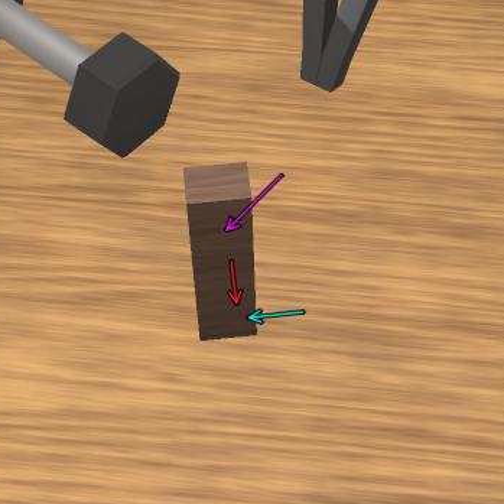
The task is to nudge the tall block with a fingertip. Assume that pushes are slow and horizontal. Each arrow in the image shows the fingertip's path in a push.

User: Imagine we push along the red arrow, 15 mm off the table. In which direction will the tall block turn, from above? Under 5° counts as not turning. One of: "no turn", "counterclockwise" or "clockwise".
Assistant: clockwise
